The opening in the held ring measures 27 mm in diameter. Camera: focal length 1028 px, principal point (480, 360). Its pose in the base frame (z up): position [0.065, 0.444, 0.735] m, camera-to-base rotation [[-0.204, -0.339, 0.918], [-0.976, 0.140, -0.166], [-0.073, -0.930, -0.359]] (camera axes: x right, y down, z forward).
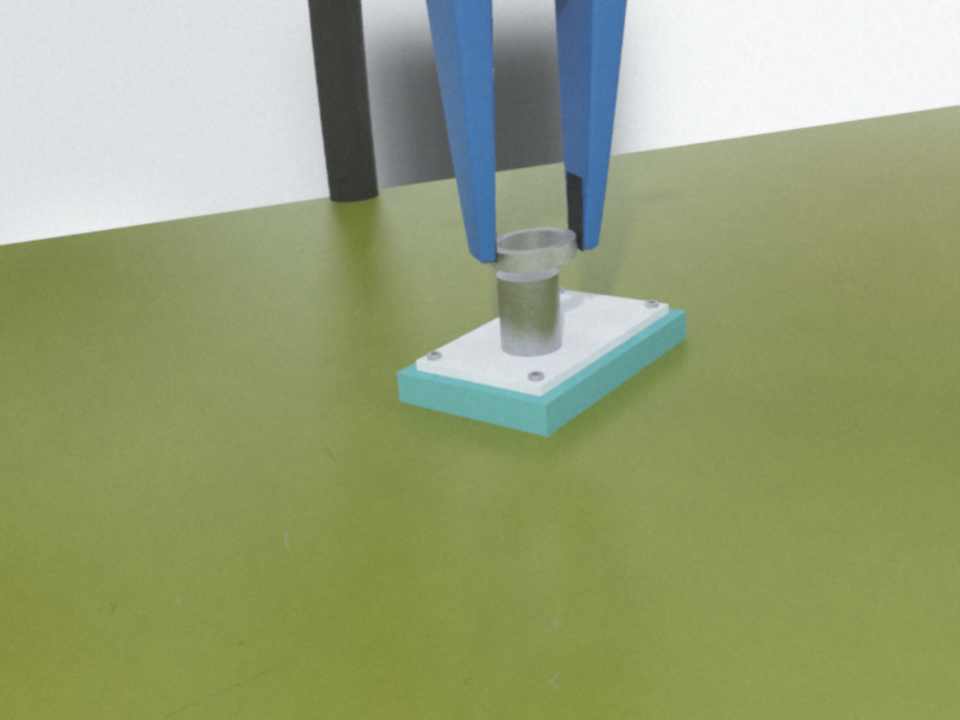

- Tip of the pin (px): (527, 272)
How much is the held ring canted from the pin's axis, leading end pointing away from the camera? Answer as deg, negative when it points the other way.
1.5
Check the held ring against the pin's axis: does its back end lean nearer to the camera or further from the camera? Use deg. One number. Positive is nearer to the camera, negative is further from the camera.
1.5
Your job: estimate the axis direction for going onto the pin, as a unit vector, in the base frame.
[0.00, 0.00, -1.00]
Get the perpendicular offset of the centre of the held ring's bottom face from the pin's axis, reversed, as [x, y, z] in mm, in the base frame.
[3.7, 2.1, 0.0]
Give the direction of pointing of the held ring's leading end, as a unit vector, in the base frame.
[0.01, -0.07, -1.00]
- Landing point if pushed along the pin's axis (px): (534, 274)
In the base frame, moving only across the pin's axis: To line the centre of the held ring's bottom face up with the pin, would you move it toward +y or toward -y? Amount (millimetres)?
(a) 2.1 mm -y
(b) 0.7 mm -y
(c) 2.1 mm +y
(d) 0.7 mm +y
c
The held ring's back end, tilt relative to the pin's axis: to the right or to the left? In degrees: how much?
3.8° left
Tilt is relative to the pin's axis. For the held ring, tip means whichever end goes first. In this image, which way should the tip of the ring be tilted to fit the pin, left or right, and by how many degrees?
Left, 3.8 degrees
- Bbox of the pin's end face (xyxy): [496, 263, 558, 282]
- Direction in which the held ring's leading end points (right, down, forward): [0.14, 0.91, 0.38]
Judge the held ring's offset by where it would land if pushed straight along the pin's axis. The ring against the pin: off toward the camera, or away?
toward the camera
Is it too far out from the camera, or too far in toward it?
Too far in toward the camera, 3.1 mm.
